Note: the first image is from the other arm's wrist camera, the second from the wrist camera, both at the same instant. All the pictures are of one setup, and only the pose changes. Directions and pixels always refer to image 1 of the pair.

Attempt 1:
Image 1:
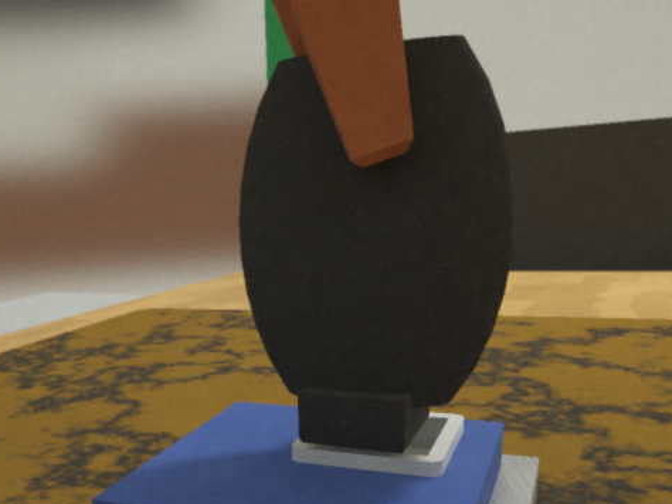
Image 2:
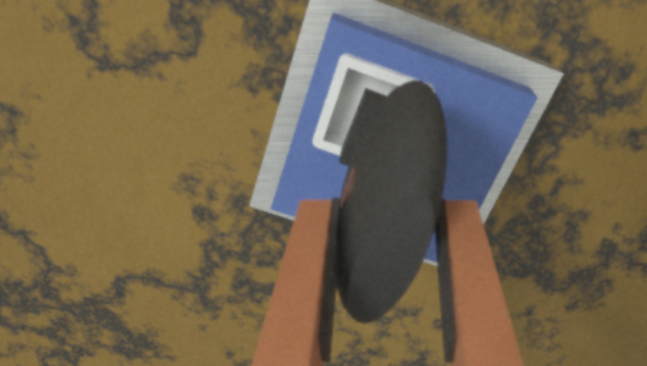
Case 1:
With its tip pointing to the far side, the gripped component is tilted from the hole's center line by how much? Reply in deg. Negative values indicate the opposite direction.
0.9

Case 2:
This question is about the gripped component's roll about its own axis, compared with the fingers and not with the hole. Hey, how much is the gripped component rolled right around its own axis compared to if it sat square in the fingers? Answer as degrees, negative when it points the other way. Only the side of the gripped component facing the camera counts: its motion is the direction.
-21.9

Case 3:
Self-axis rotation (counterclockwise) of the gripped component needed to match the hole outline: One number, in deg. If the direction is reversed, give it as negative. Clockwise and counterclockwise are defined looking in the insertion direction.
1.4
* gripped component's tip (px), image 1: (365, 431)

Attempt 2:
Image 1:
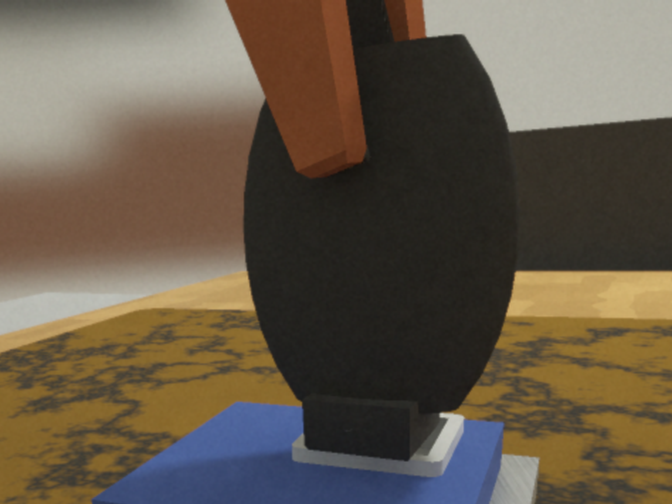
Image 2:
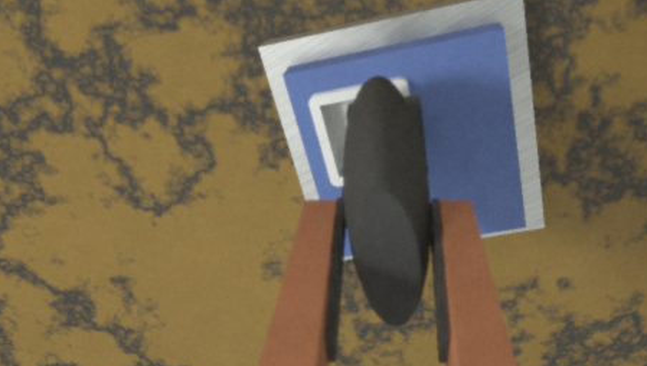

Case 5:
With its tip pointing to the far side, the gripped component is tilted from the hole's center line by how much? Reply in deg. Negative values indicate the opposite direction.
0.8

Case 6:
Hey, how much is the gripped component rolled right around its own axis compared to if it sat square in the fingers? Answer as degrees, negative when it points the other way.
7.5

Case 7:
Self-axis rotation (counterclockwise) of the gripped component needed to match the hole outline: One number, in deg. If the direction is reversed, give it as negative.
4.6
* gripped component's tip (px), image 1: (373, 438)

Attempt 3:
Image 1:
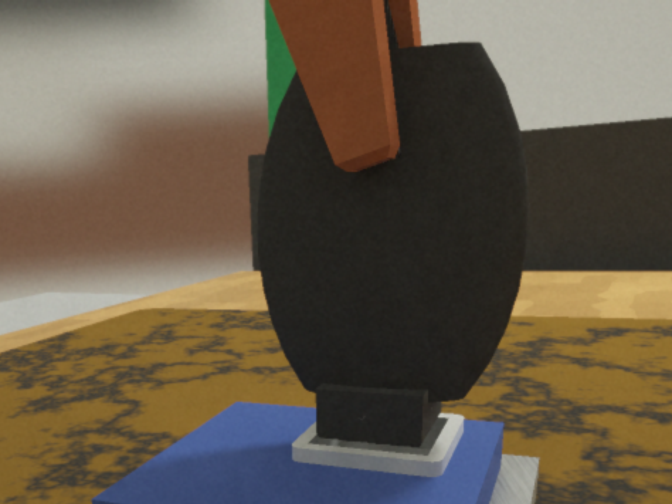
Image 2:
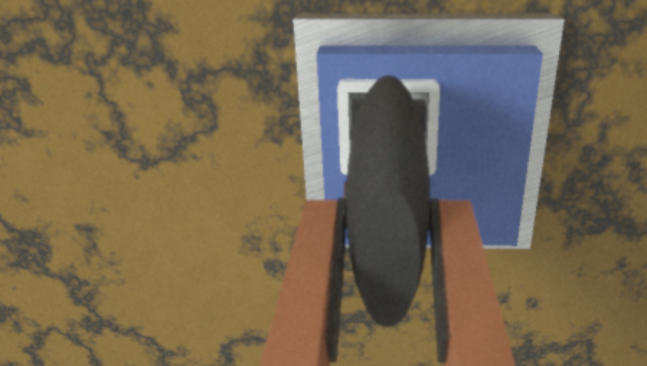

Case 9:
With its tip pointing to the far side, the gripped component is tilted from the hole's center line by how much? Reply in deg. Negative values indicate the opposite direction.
0.0

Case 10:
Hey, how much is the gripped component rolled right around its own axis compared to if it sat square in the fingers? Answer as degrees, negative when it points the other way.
0.0

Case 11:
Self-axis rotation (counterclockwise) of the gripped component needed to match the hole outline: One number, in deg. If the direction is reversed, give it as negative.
0.0
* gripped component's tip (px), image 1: (380, 427)

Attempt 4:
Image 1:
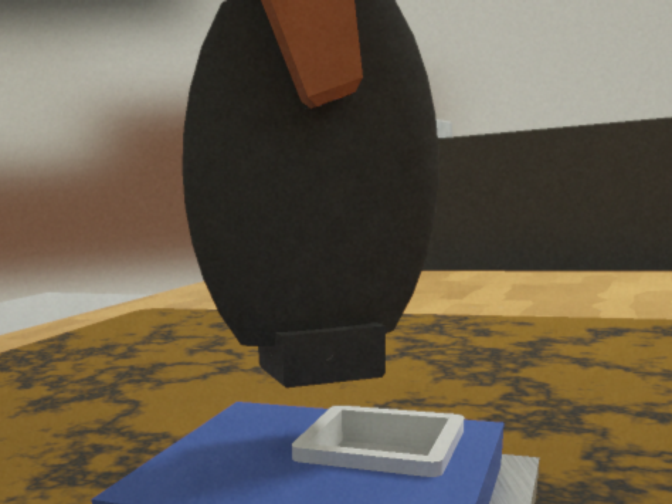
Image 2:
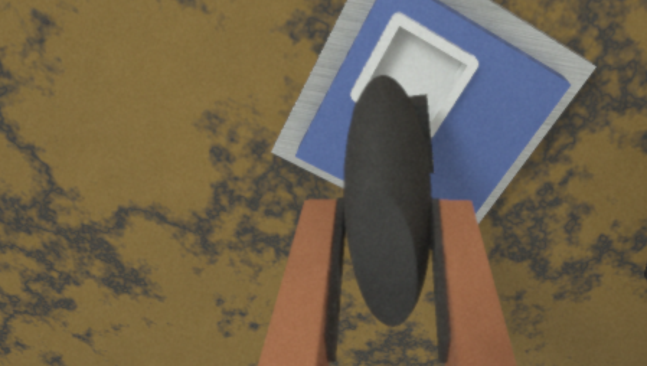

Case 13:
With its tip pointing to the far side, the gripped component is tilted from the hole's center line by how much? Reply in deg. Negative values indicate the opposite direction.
-1.7

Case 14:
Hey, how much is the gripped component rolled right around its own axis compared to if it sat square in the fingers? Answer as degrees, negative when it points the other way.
7.3
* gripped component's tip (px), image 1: (319, 372)
